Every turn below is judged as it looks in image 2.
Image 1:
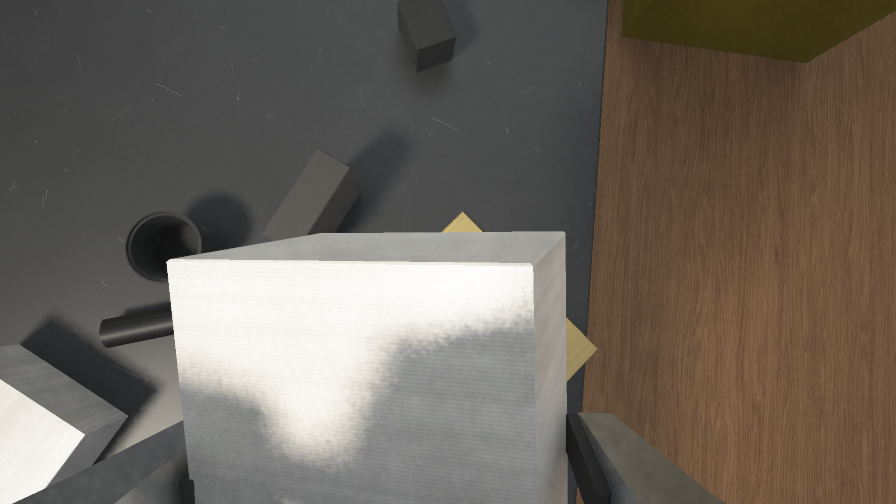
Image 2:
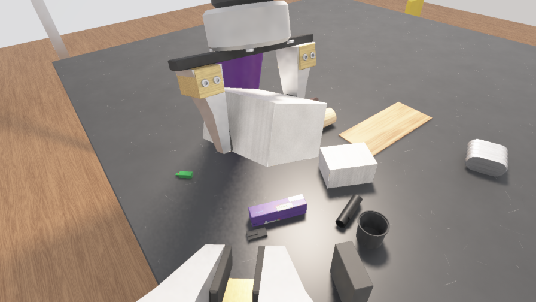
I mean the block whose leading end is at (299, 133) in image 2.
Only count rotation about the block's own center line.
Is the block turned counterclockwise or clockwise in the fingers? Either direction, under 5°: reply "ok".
clockwise

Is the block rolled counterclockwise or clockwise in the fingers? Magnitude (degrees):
clockwise, 16°
